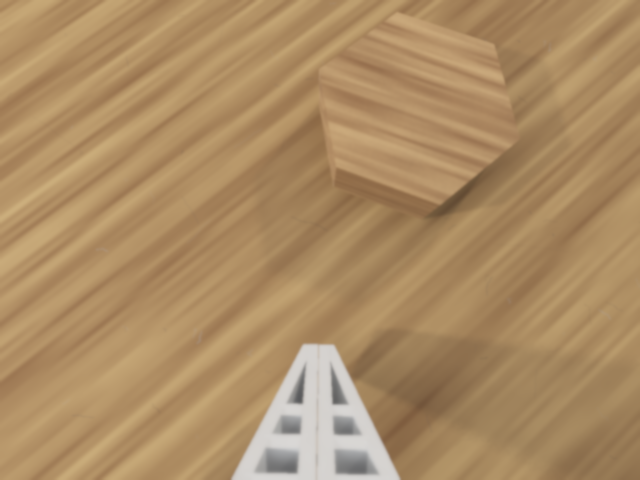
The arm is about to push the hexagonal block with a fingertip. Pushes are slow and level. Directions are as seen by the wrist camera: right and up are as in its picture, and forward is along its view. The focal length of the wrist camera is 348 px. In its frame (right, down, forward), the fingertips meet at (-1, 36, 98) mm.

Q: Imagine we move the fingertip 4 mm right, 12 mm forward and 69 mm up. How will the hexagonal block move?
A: It slides, and turns clockwise by about 20° (seen from above).

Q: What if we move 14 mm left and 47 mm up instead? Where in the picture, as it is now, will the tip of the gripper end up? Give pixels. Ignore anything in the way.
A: (269, 200)

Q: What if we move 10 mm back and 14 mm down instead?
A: (318, 439)
